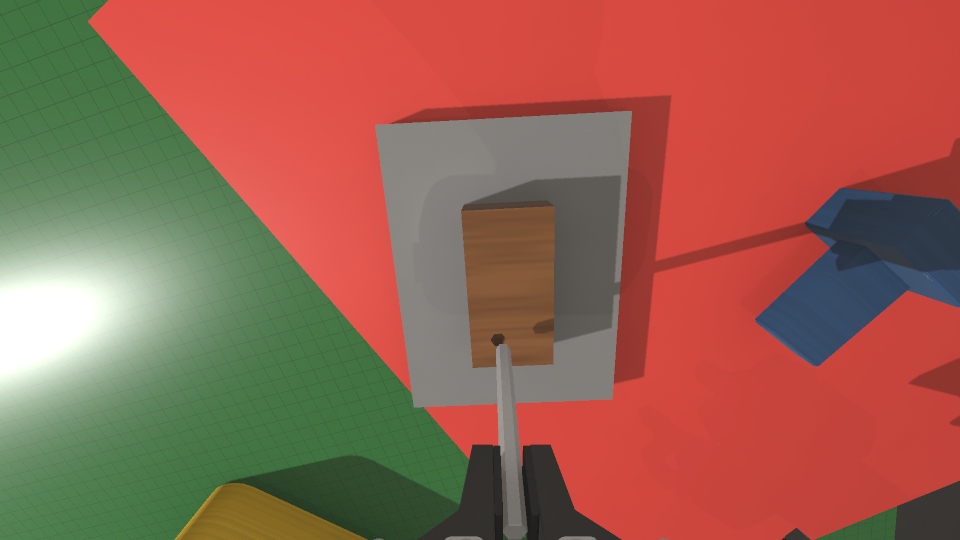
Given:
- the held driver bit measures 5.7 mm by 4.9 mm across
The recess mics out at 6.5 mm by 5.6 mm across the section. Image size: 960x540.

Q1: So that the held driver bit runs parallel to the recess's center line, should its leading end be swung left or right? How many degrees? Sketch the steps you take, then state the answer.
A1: Leading end at (503, 349)
50 mm back along its center line: (509, 452)
If it were straight, that would be at (510, 446)
The difference has a component of 0.8 px left
At about 3.8 px/mm, that's 0.8 / 3.8 = 0.2 mm
Its back end leans asin(0.2 / 50) = 0° that way
Answer: 0 degrees

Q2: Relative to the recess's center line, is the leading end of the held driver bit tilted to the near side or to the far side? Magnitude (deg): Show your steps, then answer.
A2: If it were straight, the held driver bit would be seen about 30° from end-on
It's seen about 33° from end-on
Its back end leans 33 - 30 = 3° to the far side, so its leading end points to the near side
Answer: near side, 3 degrees

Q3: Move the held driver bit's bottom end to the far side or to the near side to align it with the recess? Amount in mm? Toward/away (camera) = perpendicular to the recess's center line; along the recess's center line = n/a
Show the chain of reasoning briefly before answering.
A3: Leading end at (503, 349), recess at (498, 339)
Gap along the axis ≈ 8.7 mm
Pushed straight in, it lands at (502, 338)
Its miss has a component of 1.3 px to the near side
Scale that way ≈ 2.16 px/mm
Offset = 1.3 / 2.16 = 0.6 mm
Answer: far side, 0.6 mm

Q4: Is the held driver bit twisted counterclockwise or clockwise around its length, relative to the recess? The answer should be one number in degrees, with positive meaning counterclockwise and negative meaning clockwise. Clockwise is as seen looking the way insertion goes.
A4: -3
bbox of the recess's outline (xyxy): [491, 333, 505, 346]
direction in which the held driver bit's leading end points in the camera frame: [0.00, -0.36, 0.93]
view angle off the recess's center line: 29 degrees
